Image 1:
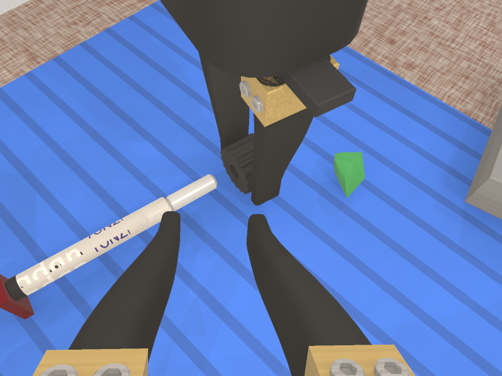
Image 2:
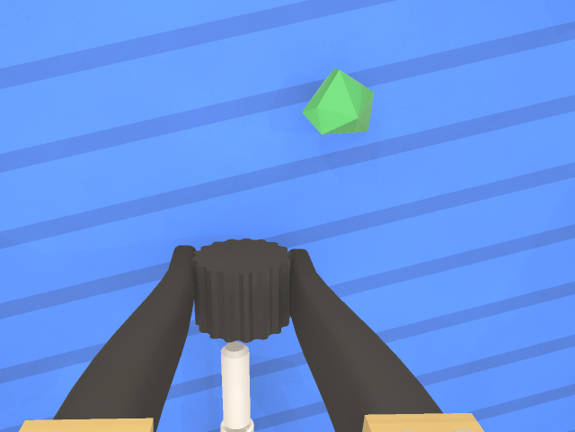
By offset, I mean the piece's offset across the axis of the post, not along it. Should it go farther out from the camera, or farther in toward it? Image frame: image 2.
Farther out from the camera, 3 mm.
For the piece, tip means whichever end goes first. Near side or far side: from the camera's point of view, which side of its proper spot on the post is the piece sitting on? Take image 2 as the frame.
Near side
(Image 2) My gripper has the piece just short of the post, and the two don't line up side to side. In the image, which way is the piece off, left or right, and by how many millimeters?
Right, 3 mm
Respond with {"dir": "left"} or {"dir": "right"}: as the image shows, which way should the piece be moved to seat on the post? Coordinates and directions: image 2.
{"dir": "left"}
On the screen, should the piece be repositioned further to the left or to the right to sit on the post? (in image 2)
It should be repositioned further to the left.
